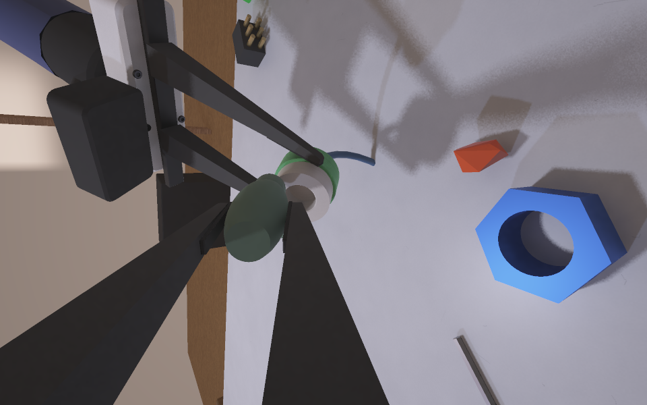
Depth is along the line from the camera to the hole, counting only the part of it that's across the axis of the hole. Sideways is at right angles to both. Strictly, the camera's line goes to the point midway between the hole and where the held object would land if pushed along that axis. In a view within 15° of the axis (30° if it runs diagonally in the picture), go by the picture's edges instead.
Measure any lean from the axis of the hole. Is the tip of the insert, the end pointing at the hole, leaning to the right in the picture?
No

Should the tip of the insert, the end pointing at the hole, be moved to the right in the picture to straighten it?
Yes

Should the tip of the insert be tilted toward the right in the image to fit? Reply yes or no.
yes

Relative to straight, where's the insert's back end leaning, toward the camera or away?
It's leaning toward the camera.

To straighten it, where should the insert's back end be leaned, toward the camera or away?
It should be leaned away from the camera.

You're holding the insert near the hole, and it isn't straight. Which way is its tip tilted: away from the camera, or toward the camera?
away

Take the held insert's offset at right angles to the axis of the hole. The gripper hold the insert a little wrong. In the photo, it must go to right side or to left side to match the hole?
Right side

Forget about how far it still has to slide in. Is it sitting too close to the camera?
Yes

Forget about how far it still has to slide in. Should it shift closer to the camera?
No

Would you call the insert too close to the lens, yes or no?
Yes
